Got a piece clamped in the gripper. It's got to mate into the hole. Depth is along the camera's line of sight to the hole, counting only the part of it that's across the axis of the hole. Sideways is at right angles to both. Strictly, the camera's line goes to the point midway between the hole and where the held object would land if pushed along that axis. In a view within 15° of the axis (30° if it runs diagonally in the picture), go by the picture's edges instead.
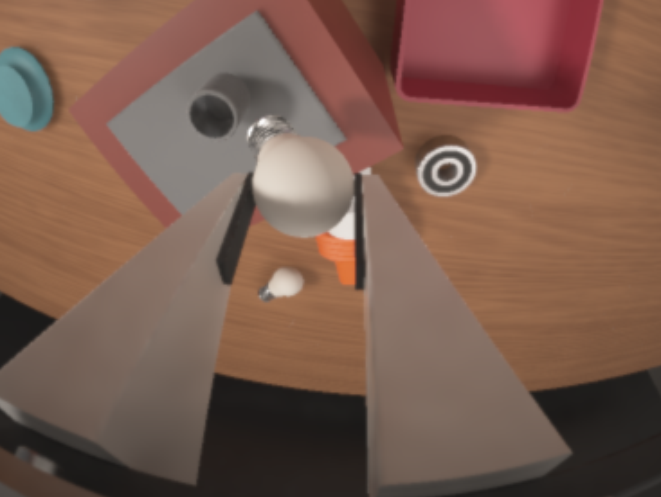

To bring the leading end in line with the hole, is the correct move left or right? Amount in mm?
18.0 mm left
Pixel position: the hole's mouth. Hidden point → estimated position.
(211, 116)
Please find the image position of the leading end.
(269, 135)
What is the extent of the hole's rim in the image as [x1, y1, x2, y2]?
[189, 94, 233, 138]
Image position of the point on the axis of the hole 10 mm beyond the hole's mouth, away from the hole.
(200, 131)
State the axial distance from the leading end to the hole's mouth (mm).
3.7
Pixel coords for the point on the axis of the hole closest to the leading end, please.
(207, 122)
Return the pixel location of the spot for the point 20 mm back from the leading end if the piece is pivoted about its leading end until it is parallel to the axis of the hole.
(255, 171)
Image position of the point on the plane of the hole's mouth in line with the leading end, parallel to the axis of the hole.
(271, 129)
